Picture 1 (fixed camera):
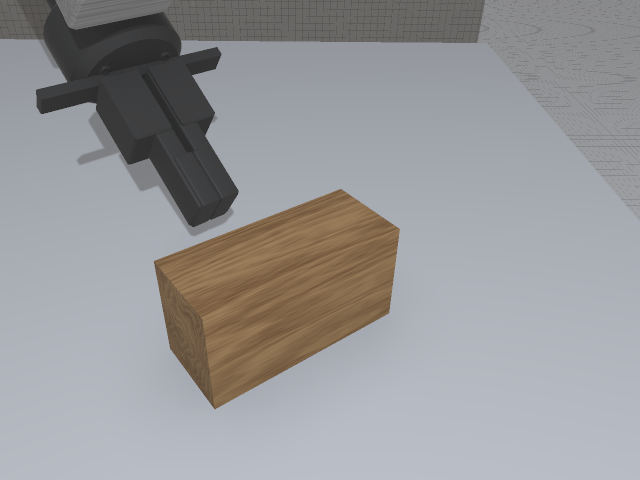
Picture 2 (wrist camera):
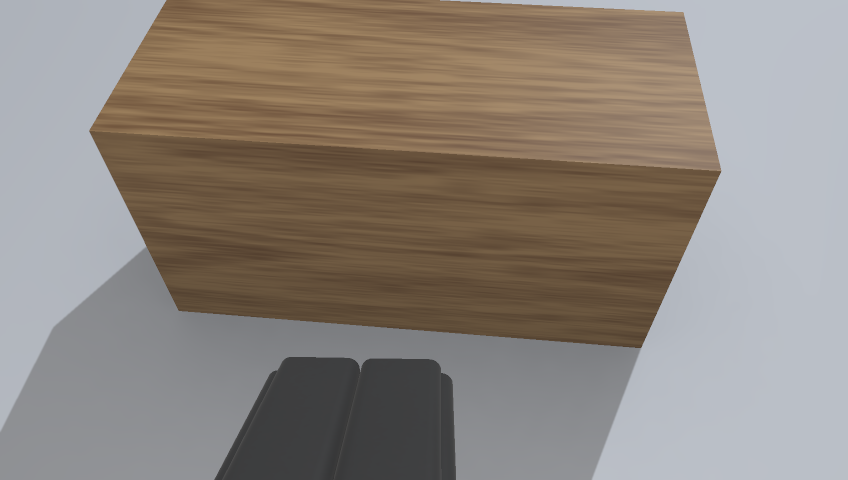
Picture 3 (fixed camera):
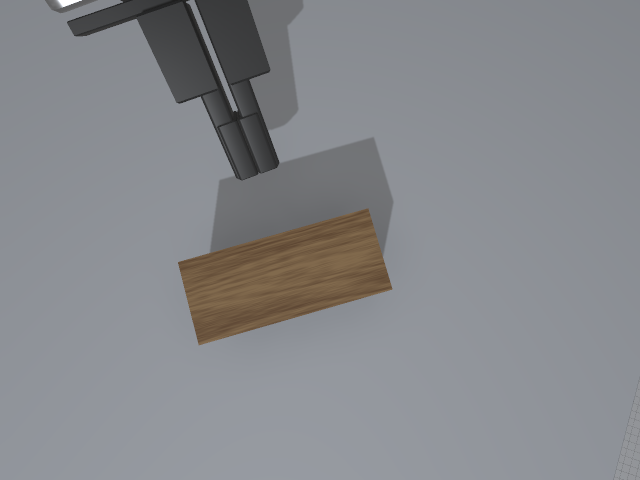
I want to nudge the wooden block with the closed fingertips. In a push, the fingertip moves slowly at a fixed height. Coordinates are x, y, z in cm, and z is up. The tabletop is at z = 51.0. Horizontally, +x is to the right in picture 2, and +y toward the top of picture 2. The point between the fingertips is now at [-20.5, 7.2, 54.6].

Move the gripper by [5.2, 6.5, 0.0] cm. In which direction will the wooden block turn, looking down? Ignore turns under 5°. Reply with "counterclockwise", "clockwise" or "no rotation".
counterclockwise
